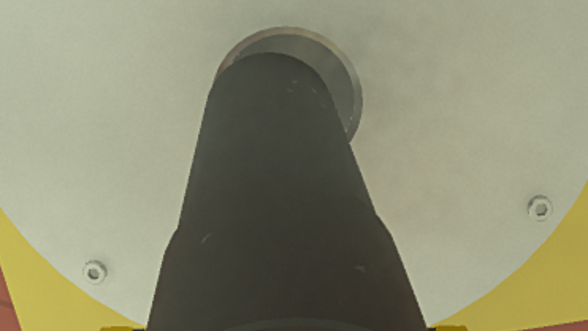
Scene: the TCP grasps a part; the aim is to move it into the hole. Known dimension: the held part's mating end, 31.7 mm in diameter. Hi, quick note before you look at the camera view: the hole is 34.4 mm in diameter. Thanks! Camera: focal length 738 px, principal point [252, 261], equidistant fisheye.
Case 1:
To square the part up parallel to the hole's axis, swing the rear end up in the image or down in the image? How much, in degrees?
Up, 5°

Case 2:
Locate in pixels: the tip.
[269, 115]

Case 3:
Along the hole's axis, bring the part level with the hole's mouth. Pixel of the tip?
[270, 111]

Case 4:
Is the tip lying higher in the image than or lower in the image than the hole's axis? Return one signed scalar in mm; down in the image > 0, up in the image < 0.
+3

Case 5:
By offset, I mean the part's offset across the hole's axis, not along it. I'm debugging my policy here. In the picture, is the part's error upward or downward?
Downward

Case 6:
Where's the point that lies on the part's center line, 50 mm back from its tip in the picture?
[274, 189]

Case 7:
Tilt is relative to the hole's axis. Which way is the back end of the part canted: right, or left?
It's canted right.

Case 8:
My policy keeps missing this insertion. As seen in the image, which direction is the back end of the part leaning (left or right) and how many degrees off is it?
Right, 6 degrees

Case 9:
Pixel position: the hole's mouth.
[286, 101]

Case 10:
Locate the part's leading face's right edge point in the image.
[333, 115]

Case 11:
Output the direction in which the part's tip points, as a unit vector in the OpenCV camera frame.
[0.00, -0.46, 0.89]

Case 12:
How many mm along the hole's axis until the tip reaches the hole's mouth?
Hard to tell from nearly end-on: roughly 0 to 12 mm. A look from the side would settle it.
